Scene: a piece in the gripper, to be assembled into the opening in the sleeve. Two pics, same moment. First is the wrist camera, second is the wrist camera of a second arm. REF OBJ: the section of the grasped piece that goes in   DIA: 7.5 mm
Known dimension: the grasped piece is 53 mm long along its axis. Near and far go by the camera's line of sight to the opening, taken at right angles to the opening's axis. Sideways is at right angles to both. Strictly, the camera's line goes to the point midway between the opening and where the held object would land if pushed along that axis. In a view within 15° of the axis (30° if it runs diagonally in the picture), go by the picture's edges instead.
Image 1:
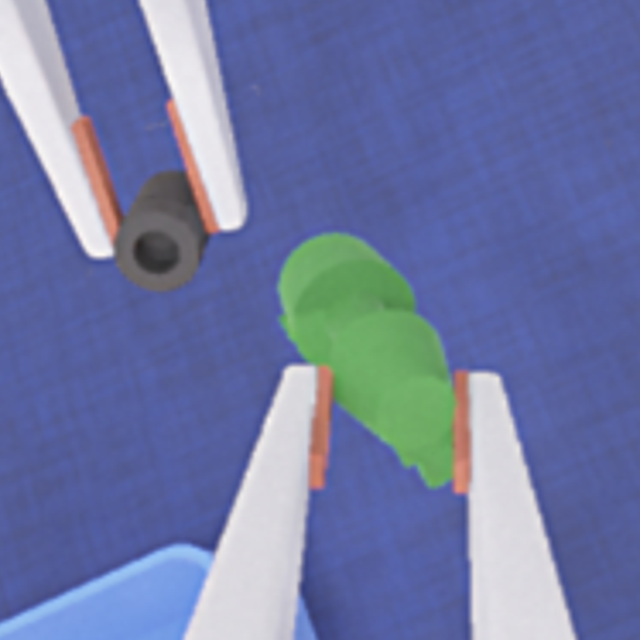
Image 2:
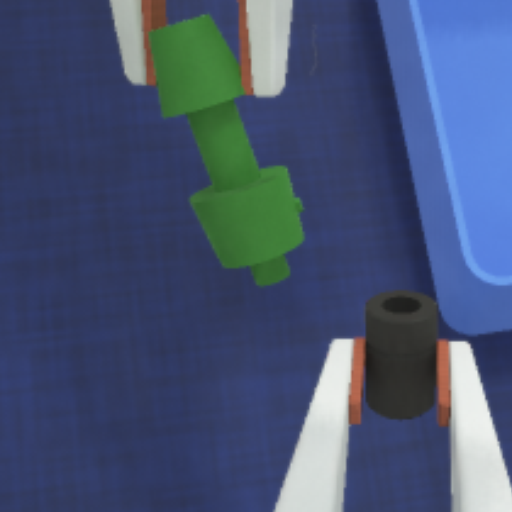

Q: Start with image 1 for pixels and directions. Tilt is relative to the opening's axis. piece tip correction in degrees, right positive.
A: 18
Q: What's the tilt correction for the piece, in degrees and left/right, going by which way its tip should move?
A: 18° right
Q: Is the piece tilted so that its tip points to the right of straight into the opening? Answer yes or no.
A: no
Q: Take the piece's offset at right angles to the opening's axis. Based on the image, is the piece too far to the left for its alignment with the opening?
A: No
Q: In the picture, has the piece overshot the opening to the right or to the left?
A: It has overshot to the right.
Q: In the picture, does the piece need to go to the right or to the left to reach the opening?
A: It needs to go to the left.
